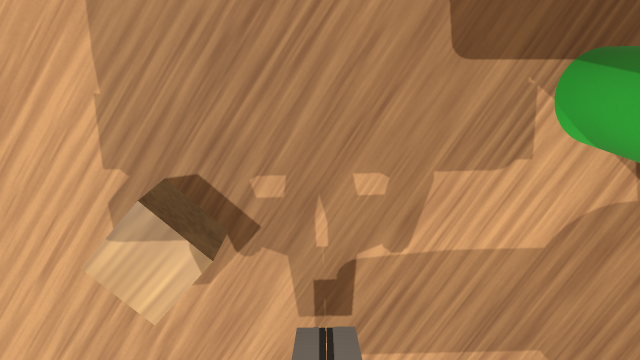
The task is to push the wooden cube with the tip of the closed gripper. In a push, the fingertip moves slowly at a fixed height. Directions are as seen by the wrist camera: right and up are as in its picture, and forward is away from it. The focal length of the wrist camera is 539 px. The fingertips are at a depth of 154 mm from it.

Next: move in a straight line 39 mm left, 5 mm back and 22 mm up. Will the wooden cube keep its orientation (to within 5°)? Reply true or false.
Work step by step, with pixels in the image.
The push goes from (326, 346) to (184, 273).
In the image, it goes mostly left.
The center of mass is at (160, 248). Projected to the push's height, it's at (155, 253).
The push's line passes through the center of mass.
Pushing left, through the center of mass, slides it with almost no turn.
Answer: true
